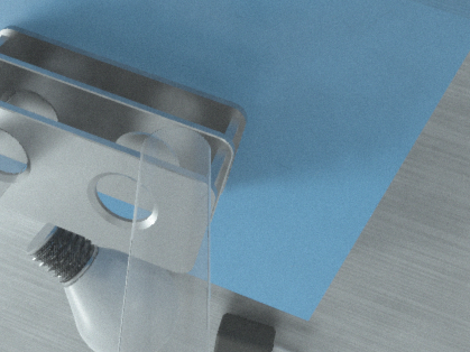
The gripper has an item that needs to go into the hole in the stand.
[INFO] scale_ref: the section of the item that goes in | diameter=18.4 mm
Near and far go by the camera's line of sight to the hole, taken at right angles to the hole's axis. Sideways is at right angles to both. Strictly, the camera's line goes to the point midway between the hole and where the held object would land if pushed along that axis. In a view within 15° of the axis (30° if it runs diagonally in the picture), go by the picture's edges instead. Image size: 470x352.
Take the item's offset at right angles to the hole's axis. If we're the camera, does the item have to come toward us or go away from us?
away from us
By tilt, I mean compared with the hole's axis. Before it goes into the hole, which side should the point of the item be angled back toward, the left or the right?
It should be angled back toward the right.
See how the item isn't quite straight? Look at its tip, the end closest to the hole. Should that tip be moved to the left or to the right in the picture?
Right
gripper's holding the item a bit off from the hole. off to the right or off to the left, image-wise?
to the right
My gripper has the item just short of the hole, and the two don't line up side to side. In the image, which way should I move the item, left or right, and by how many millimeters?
Left, 6 mm
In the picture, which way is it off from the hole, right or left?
right
